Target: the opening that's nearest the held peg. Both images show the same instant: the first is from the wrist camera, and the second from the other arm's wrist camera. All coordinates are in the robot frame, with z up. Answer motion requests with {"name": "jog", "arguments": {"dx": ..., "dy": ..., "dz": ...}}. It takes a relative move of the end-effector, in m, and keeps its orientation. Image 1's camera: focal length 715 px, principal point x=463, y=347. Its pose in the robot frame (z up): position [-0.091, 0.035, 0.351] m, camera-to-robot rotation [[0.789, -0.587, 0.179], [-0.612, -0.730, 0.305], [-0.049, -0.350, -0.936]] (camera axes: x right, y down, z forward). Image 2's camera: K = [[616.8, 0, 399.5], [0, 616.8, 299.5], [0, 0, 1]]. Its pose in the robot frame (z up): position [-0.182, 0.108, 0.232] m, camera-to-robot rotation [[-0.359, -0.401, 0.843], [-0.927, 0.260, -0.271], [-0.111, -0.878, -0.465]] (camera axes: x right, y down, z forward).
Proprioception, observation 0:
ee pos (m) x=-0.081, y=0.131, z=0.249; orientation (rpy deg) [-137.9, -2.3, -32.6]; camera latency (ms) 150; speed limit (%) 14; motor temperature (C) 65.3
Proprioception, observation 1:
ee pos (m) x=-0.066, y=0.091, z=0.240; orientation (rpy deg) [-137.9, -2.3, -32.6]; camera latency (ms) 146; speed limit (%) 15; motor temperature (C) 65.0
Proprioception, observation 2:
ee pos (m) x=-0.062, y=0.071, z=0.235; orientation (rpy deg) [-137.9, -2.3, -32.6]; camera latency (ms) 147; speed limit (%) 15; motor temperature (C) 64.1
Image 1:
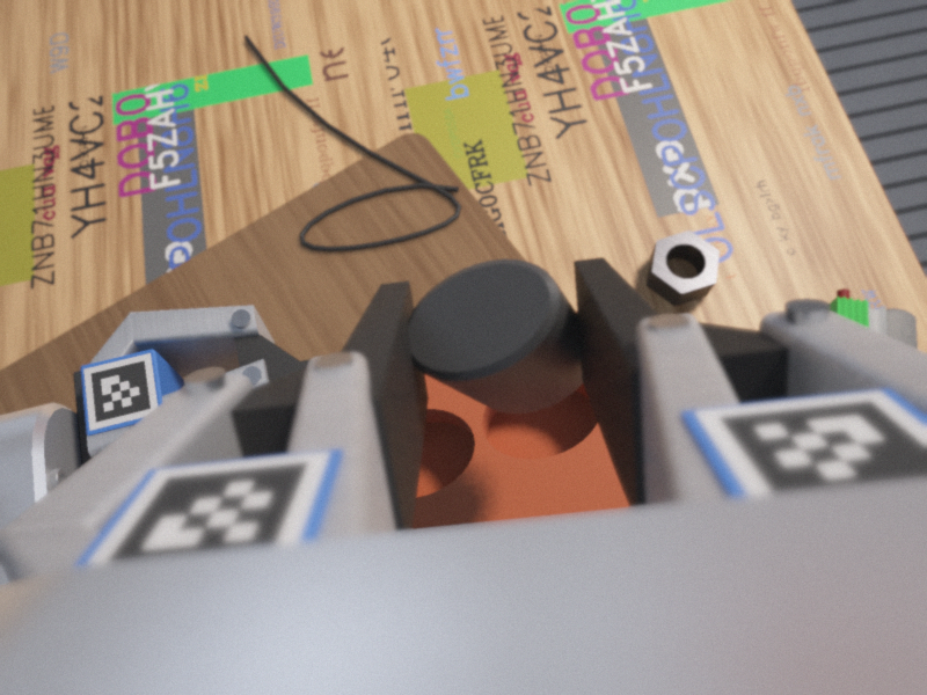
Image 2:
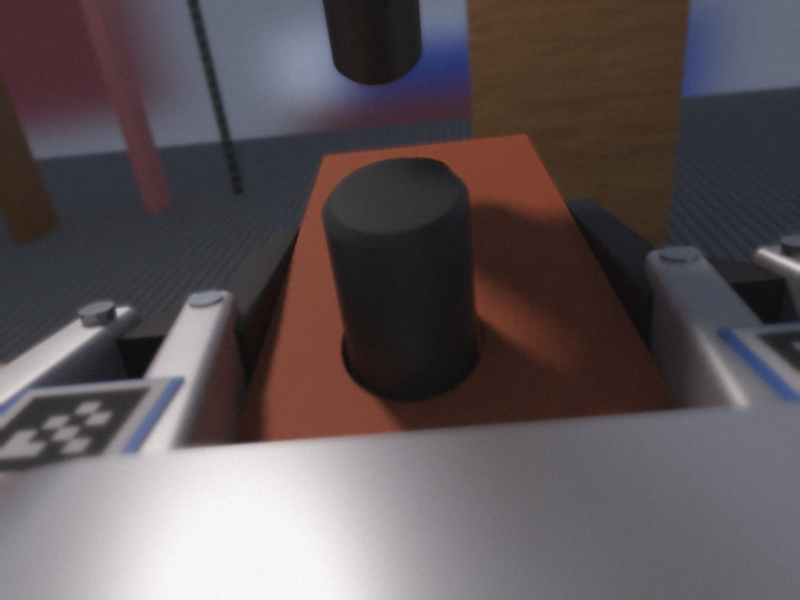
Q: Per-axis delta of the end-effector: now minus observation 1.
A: x=0.004, y=-0.020, z=-0.005

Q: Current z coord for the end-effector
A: 0.235

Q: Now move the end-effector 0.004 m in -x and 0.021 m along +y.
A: {"name": "jog", "arguments": {"dx": -0.004, "dy": 0.021, "dz": 0.000}}

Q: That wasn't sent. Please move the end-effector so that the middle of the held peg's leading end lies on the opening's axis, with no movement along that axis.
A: {"name": "jog", "arguments": {"dx": -0.001, "dy": -0.003, "dz": 0.000}}
